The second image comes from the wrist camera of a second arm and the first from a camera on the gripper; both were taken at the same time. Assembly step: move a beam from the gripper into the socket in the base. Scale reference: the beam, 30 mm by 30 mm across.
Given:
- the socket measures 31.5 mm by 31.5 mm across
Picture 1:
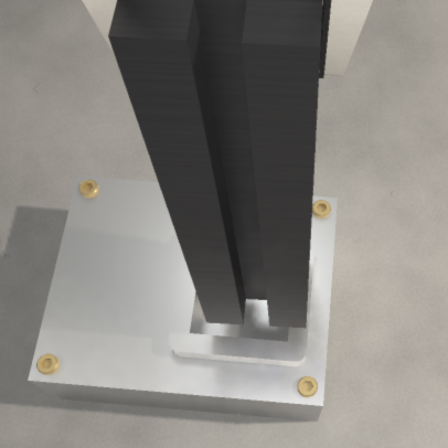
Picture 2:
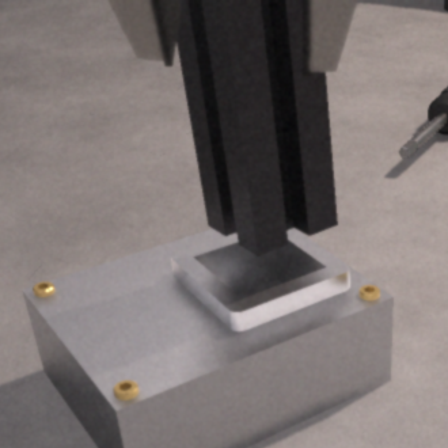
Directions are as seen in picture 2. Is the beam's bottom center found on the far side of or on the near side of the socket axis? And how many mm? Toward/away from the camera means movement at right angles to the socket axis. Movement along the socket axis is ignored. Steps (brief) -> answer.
Picture 2: bottom at (272, 225), socket at (259, 262)
Picture 1: bottom at (260, 280), socket at (244, 291)
Let g be the gap along the axis, d the offset away from picture 2's camera, and s the offset to the right in picture 2
s ≈ 5.0 mm
In picture 2 it looks 11.3 mm out along the axis: 0.87 g + 0.5 d - 0.01 s = 11.3
In picture 1 it looks 5.5 mm across the axis (right is positive): 0.7 d + 0.71 s = 5.5
Solving: g = 11.4 mm, d = 2.8 mm
Answer: Far side, 2.8 mm
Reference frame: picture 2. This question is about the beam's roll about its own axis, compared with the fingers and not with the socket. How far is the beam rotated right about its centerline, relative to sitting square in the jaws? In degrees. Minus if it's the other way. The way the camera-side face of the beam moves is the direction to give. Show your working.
Across its bottom, its midline runs from (232, 240) to (310, 211)
Square in the fingers, that would run from (232, 240) to (310, 211)
So it's rolled about 0°
Answer: 0
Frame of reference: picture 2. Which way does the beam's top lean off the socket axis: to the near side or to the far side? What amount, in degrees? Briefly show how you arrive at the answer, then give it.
Bottom at (272, 225)
50 mm back along its center line: (252, 66)
If it were straight, that would be at (262, 68)
The difference has a component of 2.8 px to the far side
At about 1.11 px/mm, that's 2.8 / 1.11 = 2.5 mm
Its top leans asin(2.5 / 50) = 3° that way, so its bottom points to the near side
Answer: Far side, 3 degrees
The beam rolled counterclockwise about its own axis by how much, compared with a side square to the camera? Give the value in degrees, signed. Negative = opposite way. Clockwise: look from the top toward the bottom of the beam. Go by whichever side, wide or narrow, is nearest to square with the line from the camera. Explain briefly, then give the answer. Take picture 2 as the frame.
Across its bottom, its midline runs from (232, 240) to (310, 211)
Square to the camera, that would run from (225, 231) to (318, 220)
So it's rolled about 30° counterclockwise
Answer: 30
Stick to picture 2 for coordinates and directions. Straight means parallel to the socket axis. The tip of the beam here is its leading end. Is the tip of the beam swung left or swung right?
It's swung right.
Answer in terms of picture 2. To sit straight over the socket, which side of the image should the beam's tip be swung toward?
Left
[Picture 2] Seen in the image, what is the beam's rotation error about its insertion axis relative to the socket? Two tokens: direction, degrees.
anticlockwise 2
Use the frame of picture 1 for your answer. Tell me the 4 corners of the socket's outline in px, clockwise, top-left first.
(203, 243), (296, 251), (287, 341), (189, 333)
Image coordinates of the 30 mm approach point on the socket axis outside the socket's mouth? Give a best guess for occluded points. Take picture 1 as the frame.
(238, 255)
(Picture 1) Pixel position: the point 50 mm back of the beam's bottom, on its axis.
(250, 192)
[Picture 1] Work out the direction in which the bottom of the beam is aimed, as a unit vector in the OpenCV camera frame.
[-0.02, 0.43, 0.90]
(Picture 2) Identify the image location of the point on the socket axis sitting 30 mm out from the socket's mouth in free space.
(252, 176)
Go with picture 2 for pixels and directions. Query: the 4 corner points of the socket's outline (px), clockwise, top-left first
(193, 257), (274, 229), (326, 267), (241, 298)
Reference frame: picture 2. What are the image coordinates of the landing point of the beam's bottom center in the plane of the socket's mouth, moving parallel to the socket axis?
(274, 256)
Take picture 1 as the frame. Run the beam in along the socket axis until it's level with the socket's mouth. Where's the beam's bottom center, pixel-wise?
(261, 292)
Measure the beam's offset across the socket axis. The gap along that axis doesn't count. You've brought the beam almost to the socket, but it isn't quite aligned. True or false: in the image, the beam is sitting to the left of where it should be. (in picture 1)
False
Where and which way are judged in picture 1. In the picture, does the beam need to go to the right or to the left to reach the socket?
It needs to go to the left.
